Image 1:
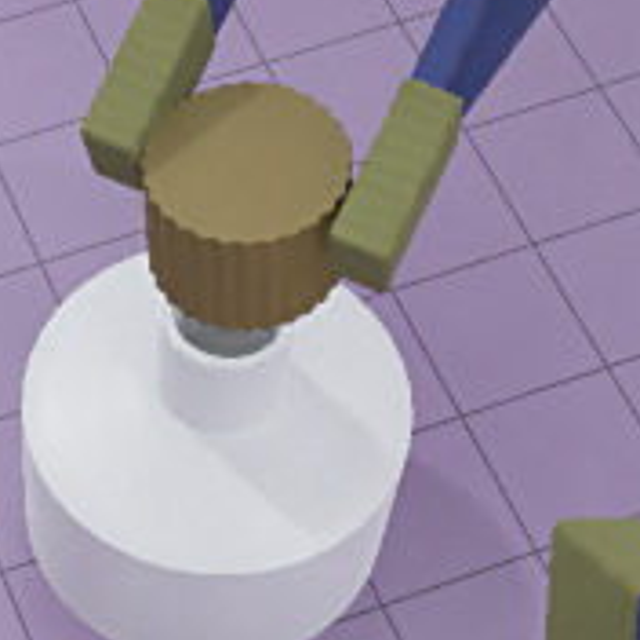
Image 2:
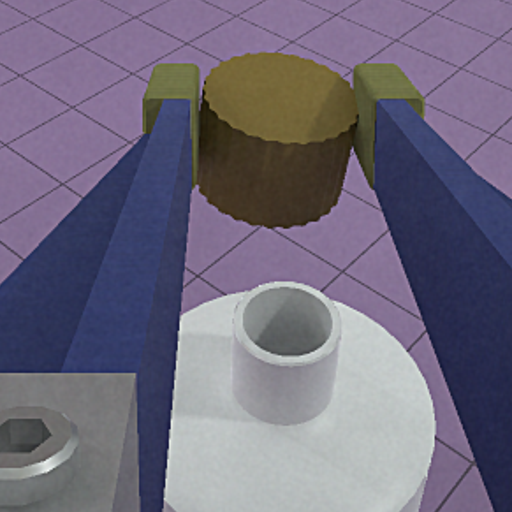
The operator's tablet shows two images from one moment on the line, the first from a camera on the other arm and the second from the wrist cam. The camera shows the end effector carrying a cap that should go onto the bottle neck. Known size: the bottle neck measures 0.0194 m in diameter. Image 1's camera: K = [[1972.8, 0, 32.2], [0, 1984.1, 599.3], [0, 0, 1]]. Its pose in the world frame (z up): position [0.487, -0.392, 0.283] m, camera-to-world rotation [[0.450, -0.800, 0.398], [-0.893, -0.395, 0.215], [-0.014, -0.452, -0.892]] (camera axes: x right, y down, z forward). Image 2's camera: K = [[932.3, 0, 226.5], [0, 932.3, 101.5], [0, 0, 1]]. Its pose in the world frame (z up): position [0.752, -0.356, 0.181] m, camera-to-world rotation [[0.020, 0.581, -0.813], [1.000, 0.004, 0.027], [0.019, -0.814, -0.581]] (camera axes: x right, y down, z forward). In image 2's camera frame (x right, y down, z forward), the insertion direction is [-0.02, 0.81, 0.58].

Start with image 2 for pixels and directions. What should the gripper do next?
Tilt the cap's rear end 5 deg left, pivoting on its lower end. Move the cap 5 mm right and 8 mm to the near side. Then slide it straight on.
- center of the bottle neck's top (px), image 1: (228, 310)
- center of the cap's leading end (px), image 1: (246, 251)
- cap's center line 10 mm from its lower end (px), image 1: (246, 199)
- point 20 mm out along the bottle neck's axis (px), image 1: (239, 220)
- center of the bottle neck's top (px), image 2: (287, 320)
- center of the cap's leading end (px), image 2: (267, 177)
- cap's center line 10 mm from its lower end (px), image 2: (275, 129)
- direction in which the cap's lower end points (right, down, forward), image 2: [-0.11, 0.81, 0.57]
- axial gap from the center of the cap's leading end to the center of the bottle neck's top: 26 mm
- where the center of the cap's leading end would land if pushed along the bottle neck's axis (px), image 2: (261, 285)
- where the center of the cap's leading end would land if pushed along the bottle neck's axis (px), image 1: (231, 367)
